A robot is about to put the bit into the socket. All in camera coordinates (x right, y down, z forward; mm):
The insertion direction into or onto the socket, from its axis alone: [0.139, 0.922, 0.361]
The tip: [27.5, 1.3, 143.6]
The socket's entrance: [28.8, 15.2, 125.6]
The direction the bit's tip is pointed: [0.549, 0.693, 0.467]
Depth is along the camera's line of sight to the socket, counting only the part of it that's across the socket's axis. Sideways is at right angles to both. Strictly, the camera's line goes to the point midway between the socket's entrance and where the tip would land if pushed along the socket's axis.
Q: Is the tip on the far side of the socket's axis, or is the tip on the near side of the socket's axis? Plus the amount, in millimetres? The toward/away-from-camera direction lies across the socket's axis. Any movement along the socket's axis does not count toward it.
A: 21.4 mm to the far side
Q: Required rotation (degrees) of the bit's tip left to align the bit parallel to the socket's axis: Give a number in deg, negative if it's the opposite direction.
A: 23
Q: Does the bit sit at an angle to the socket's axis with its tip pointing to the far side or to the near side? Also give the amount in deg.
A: 16 degrees to the far side
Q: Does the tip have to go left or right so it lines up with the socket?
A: Right
